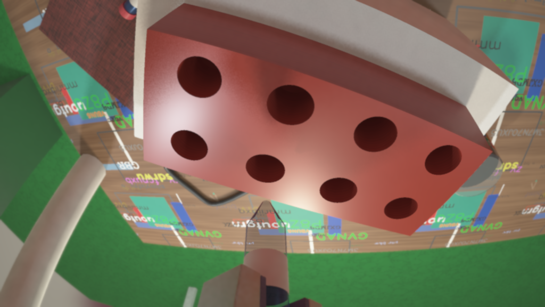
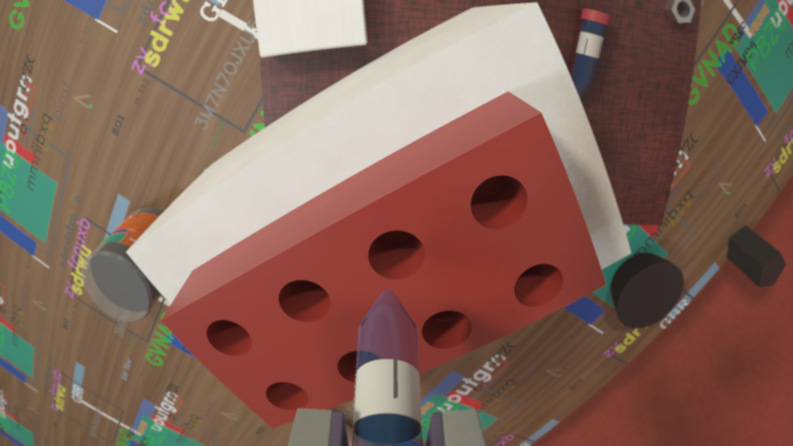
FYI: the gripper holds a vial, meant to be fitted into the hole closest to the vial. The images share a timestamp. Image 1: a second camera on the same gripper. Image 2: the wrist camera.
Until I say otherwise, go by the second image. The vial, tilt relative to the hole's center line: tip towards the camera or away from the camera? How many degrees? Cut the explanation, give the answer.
towards, 10°
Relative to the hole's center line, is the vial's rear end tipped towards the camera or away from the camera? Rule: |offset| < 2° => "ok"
away
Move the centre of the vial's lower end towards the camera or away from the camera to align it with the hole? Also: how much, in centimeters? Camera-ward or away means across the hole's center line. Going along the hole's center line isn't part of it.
towards, 0.15 cm
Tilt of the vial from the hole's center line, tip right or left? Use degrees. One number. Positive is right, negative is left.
+1
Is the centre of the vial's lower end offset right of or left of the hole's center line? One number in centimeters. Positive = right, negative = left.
-0.31
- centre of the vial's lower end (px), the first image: (266, 203)
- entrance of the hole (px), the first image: (265, 169)
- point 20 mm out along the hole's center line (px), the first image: (258, 202)
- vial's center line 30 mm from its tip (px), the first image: (265, 262)
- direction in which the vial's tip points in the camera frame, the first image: [-0.01, -0.59, 0.81]
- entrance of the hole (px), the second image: (396, 255)
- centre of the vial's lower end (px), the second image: (388, 294)
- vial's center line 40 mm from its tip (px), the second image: (387, 415)
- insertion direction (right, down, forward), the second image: [-0.03, -0.44, 0.90]
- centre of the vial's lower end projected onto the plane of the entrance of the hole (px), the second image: (387, 260)
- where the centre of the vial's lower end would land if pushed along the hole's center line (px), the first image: (272, 171)
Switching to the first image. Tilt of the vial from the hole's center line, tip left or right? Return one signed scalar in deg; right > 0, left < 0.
-7
